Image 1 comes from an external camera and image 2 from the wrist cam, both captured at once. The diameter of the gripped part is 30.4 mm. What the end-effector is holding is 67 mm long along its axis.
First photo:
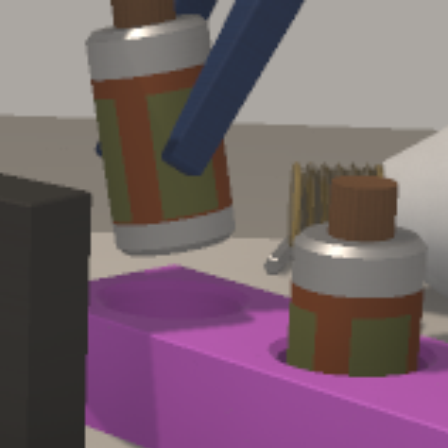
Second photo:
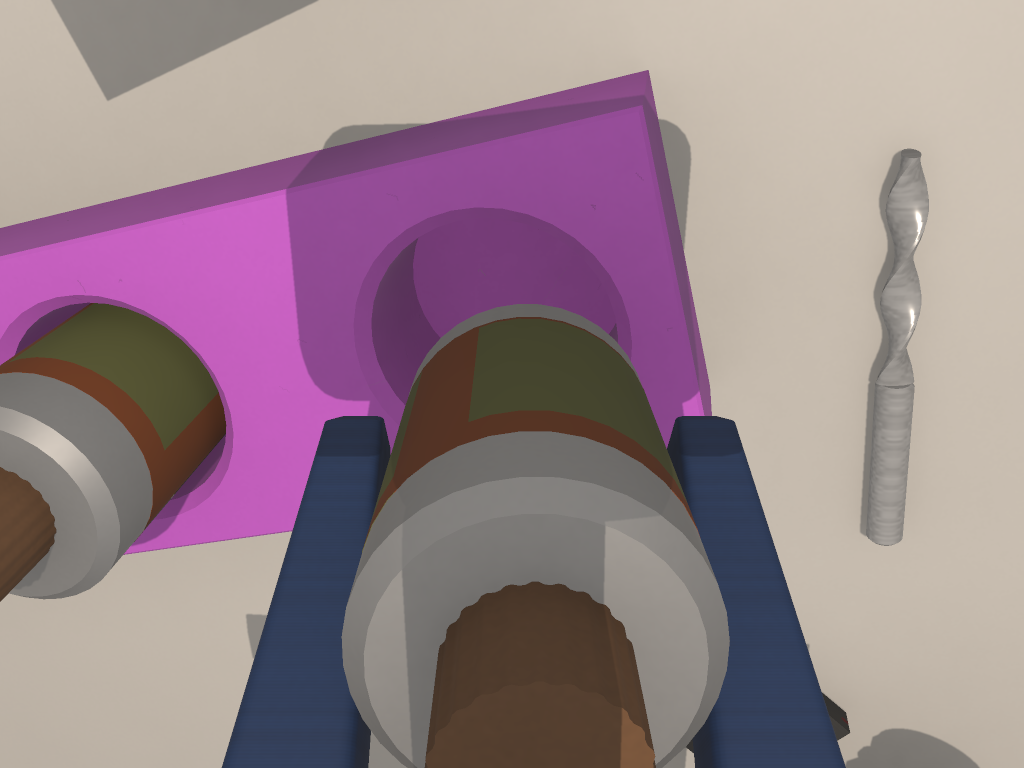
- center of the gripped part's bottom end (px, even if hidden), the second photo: (526, 413)
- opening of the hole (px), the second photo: (490, 345)
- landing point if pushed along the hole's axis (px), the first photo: (174, 291)

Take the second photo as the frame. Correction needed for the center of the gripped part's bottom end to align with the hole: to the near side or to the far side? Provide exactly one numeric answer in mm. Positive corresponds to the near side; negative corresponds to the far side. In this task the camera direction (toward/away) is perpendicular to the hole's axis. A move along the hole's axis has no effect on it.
1.8

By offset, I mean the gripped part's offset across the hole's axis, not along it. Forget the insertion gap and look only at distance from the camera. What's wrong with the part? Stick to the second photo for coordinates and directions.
Too far from the camera.
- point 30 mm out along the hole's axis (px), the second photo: (444, 453)
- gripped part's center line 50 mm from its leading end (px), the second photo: (534, 634)
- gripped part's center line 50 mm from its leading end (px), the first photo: (148, 42)

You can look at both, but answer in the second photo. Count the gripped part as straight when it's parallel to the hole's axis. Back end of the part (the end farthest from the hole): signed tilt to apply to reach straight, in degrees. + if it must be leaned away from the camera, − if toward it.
9.6°

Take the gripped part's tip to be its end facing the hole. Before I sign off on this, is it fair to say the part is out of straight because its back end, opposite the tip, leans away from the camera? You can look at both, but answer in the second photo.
No

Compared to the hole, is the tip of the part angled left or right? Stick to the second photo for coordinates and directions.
Left.

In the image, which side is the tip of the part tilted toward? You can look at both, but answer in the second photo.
Left
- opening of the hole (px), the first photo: (173, 298)
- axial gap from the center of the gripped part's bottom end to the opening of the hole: 11.8 mm

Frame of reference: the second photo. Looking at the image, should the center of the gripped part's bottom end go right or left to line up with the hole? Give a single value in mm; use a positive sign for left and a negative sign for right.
7.7

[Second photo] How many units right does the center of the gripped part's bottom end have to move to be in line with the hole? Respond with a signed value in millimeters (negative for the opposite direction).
-7.7
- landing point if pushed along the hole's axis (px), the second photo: (537, 374)
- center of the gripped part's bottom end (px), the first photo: (176, 245)
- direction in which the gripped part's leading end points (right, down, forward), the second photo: [0.00, -0.33, 0.94]
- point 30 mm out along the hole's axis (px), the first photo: (178, 179)

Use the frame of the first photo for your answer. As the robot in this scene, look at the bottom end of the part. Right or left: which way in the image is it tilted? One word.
right

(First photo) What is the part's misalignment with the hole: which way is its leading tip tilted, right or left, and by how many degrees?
Right, 10.6 degrees
